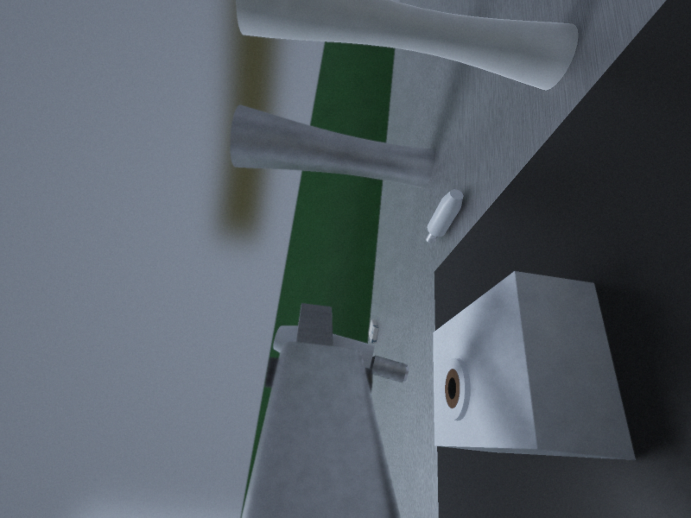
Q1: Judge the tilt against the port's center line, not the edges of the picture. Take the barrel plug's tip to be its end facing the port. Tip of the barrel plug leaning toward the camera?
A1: Yes

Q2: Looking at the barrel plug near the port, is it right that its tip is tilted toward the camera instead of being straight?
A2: Yes

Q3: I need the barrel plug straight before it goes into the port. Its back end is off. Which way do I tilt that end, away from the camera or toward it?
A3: Toward the camera.

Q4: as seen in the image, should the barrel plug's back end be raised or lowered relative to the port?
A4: it should be lowered.

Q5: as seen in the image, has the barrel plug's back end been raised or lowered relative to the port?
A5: it's been raised.

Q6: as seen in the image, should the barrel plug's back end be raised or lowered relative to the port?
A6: it should be lowered.

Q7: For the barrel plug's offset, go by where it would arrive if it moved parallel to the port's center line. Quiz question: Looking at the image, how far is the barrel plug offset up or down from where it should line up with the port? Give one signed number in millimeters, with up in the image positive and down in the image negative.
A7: +2.3 mm

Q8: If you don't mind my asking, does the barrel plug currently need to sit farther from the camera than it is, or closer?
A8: closer
